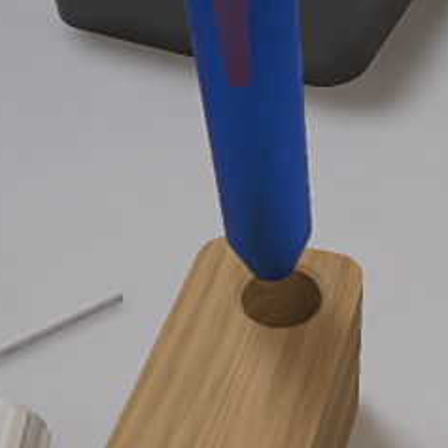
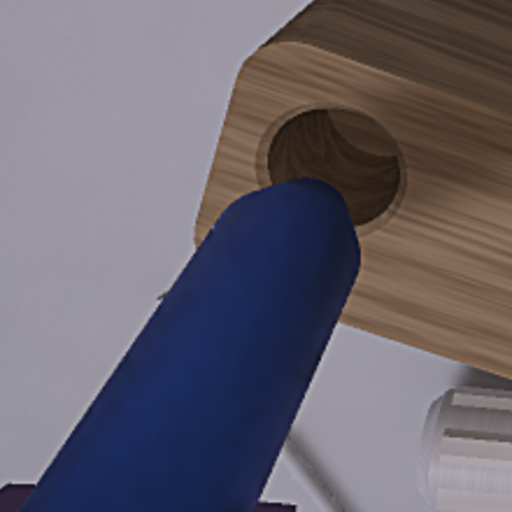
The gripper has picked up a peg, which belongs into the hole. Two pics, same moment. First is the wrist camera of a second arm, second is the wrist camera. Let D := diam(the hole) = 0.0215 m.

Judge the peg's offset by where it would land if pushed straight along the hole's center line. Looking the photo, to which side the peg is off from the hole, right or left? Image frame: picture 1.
Left

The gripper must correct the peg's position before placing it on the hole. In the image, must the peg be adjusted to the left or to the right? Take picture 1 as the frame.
To the right

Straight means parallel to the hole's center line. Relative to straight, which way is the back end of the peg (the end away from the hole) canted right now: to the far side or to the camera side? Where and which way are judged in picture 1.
Camera side

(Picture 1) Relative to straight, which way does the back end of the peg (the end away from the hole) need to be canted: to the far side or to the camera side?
Far side

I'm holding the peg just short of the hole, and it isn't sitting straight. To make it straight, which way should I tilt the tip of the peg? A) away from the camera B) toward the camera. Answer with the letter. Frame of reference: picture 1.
B

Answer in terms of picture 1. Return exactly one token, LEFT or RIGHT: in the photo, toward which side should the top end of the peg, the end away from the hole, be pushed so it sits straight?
RIGHT

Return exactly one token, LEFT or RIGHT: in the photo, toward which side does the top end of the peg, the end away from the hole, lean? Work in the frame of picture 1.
LEFT

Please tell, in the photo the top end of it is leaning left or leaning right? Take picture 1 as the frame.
left
